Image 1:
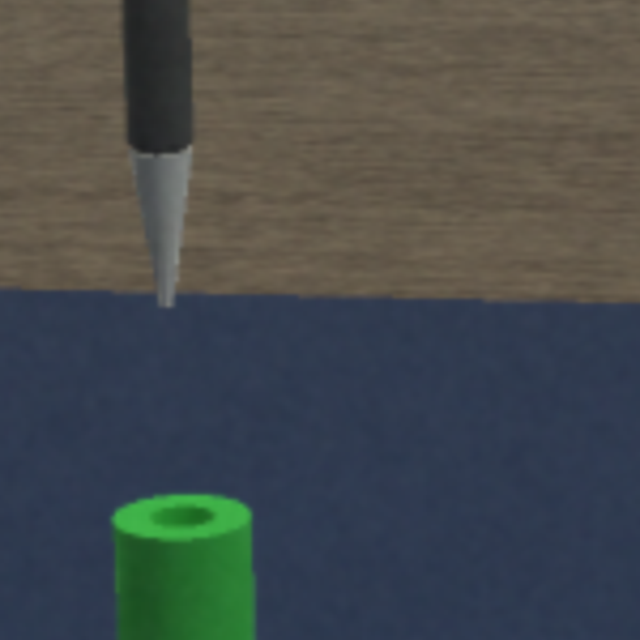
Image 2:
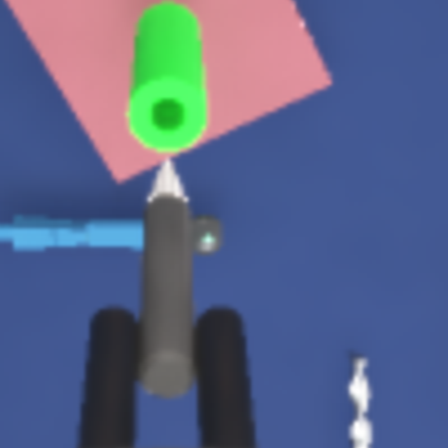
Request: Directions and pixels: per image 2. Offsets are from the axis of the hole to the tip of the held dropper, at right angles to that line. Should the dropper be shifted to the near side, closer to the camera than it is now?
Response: No
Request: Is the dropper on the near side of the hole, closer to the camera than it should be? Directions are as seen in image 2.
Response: Yes
